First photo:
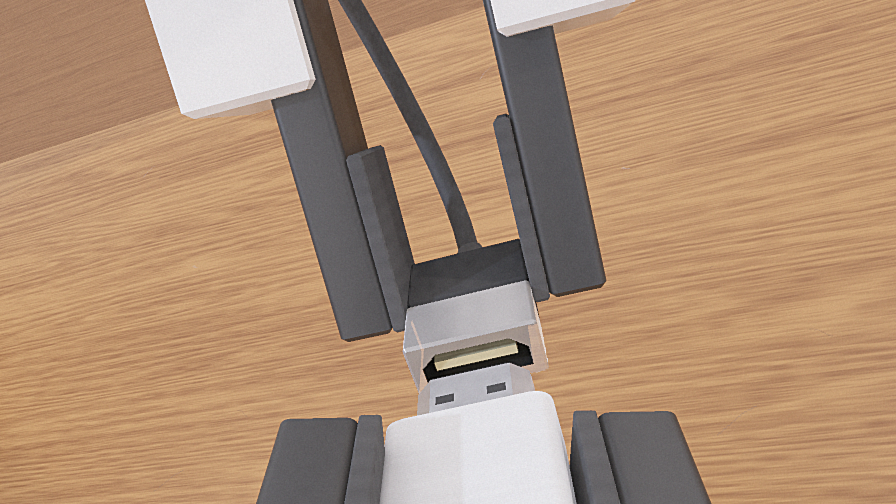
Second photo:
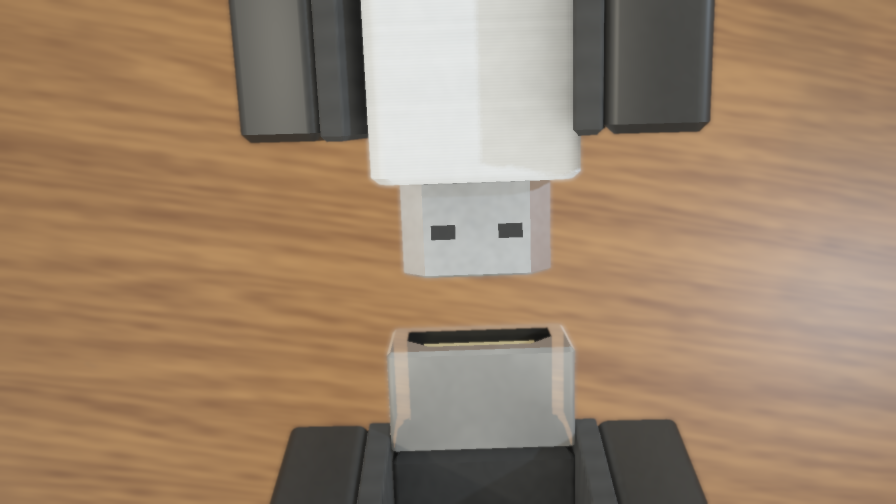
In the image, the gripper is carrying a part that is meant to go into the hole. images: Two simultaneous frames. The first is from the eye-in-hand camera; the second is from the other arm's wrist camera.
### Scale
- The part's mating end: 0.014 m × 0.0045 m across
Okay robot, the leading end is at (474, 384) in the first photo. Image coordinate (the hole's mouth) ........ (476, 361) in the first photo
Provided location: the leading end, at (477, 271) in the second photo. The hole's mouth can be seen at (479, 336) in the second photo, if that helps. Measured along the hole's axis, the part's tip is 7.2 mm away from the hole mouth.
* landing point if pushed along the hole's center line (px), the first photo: (472, 348)
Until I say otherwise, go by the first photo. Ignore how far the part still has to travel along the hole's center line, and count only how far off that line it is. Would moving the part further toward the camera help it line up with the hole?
No
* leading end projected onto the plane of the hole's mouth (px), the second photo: (479, 343)
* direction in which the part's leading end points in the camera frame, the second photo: [0.03, 0.98, 0.20]
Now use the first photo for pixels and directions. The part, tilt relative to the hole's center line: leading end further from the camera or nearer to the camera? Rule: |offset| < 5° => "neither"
neither
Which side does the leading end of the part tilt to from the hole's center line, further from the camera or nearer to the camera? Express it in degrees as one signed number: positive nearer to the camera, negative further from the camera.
0
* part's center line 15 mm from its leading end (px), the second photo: (472, 112)
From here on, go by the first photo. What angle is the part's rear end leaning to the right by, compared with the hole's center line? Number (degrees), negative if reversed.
0
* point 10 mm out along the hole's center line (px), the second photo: (476, 239)
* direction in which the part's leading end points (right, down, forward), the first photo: [0.00, -0.49, 0.87]
